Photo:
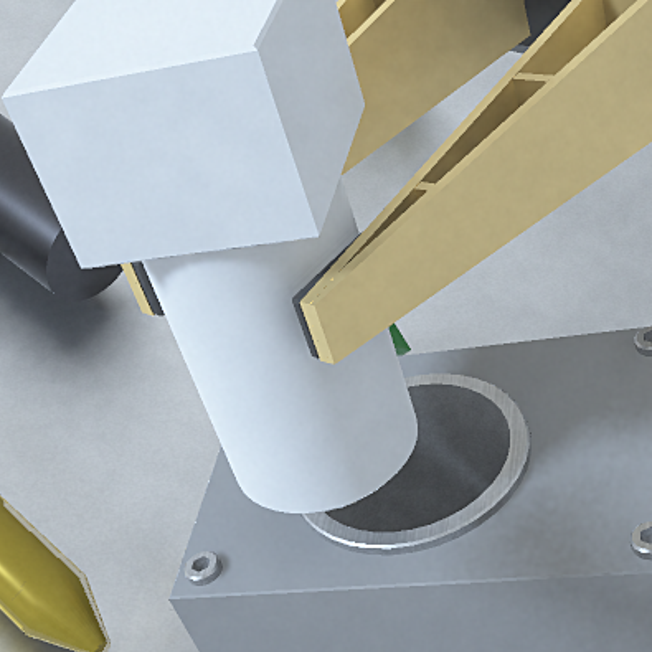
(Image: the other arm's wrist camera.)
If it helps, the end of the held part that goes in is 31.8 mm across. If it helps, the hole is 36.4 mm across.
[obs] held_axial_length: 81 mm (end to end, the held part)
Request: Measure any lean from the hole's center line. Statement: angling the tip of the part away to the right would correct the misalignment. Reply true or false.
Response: true
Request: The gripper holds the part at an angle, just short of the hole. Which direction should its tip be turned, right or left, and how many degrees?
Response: Right, 2.0 degrees
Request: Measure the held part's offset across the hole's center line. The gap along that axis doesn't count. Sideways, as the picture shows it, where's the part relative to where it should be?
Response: Too far left
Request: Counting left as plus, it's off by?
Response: 12.6 mm
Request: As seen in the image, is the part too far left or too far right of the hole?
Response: Too far left
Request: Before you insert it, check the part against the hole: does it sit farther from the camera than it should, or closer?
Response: Closer
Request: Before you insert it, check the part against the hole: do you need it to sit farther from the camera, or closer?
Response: Farther
